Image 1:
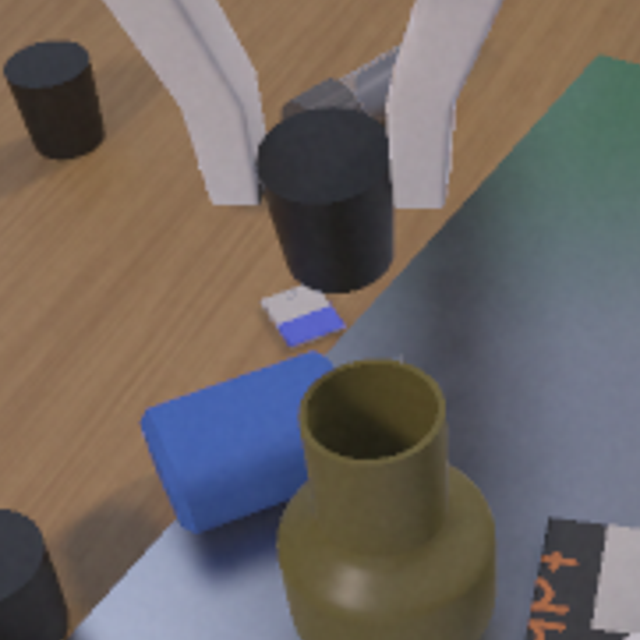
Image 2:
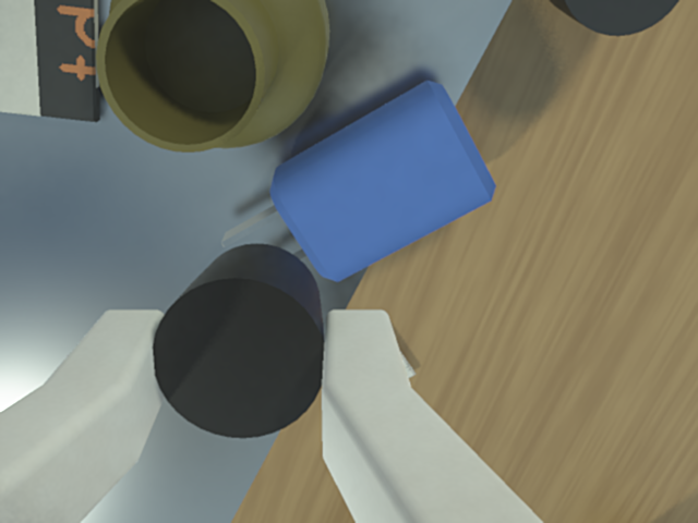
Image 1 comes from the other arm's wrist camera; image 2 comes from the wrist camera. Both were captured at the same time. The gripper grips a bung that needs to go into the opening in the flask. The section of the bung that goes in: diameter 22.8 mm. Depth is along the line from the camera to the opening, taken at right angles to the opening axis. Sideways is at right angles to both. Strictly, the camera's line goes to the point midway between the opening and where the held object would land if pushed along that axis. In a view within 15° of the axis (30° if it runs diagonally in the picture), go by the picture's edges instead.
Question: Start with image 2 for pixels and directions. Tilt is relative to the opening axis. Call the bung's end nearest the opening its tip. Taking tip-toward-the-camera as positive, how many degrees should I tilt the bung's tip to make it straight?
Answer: 6.5 degrees
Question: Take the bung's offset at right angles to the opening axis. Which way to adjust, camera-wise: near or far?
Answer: Near.
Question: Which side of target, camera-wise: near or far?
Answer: Far.
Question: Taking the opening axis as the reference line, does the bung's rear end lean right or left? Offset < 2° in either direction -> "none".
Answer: Left
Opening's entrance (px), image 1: (371, 410)
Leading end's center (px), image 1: (340, 252)
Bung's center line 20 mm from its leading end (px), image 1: (326, 172)
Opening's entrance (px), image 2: (180, 70)
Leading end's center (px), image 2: (258, 302)
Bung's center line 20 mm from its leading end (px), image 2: (243, 349)
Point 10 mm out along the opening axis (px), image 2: (165, 82)
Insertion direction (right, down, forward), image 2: [0.00, -0.40, 0.92]
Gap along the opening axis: 0.0032 m
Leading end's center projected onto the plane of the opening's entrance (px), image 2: (260, 294)
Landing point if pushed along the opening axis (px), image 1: (341, 265)
